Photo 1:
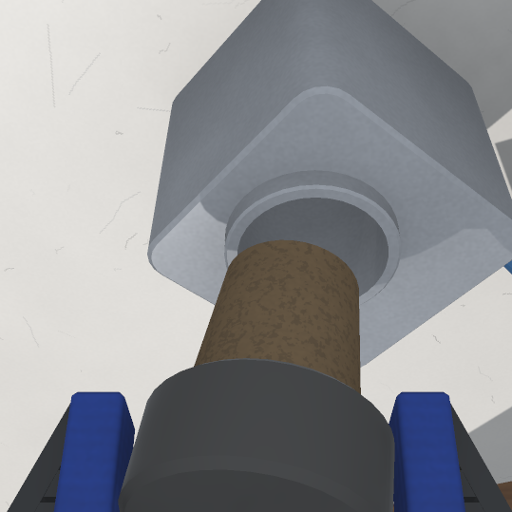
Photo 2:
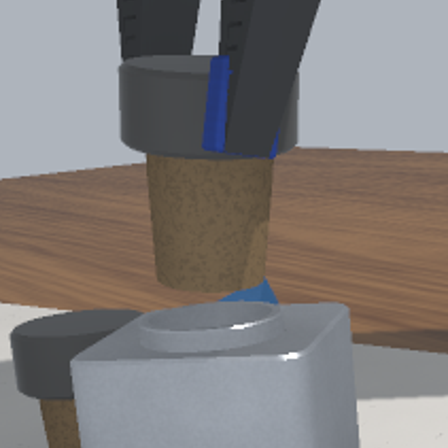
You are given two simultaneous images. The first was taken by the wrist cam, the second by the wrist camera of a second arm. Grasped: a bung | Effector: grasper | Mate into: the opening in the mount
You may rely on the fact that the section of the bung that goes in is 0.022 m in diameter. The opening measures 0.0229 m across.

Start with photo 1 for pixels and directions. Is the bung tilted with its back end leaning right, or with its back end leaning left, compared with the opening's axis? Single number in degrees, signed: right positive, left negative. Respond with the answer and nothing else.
-8
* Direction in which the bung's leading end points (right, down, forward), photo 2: [-0.05, 0.95, 0.32]
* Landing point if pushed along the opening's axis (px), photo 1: [290, 254]
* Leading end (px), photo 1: [291, 289]
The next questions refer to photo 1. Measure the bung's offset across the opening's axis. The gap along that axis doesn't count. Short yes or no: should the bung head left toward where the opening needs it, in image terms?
No
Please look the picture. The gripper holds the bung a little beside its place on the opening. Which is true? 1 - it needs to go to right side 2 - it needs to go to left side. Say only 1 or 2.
1
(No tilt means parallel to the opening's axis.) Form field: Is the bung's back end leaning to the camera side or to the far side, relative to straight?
The back end leans 2° to the far side.
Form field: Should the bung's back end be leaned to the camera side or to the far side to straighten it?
The back end should be leaned 2° to the camera side.
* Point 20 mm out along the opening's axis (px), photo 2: [199, 208]
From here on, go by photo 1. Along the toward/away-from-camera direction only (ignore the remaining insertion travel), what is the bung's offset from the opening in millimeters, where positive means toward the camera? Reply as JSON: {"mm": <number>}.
{"mm": 0.8}
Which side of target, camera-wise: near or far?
Near.
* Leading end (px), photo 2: [211, 277]
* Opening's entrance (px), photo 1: [312, 257]
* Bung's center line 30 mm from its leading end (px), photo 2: [210, 112]
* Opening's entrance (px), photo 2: [211, 315]
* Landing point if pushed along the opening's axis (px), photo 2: [215, 318]
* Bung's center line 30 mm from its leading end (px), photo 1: [262, 474]
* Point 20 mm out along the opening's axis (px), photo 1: [318, 358]
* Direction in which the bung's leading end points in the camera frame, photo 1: [0.14, -0.68, 0.72]
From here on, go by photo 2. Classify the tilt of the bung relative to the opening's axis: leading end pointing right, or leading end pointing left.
Left
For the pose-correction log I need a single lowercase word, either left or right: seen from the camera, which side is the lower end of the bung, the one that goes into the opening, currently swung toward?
left
